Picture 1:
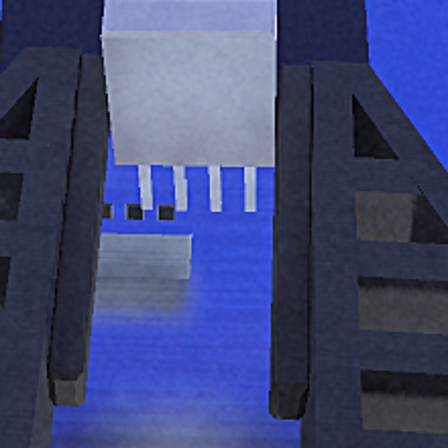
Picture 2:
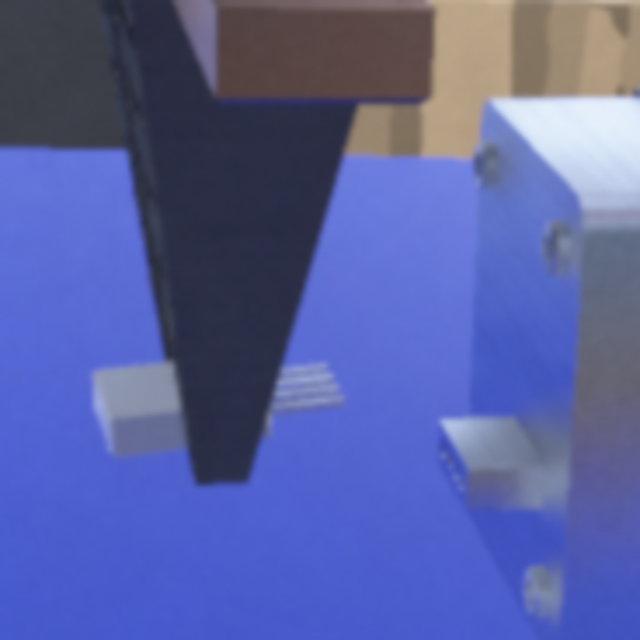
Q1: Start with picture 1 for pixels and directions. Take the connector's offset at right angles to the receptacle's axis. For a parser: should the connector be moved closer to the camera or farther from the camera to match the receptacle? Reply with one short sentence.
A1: It should be moved farther from the camera.

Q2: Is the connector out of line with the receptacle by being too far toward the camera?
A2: Yes

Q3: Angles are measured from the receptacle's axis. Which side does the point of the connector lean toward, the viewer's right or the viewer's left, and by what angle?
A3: The viewer's right, 3°

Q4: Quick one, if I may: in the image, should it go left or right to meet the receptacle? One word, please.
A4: left

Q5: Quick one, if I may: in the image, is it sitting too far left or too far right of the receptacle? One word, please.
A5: right

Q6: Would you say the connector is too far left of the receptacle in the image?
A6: No

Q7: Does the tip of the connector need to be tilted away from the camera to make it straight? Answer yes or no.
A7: yes

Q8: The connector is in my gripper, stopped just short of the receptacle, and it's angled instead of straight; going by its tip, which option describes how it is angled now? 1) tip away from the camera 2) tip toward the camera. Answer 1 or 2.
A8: 2

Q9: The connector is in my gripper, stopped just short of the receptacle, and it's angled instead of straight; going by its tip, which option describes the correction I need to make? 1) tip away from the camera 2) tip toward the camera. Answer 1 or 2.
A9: 1

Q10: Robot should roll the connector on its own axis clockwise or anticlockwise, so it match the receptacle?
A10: anticlockwise

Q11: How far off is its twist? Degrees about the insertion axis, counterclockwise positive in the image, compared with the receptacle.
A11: -2

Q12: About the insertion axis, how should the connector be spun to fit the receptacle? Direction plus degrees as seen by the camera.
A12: CCW 2°
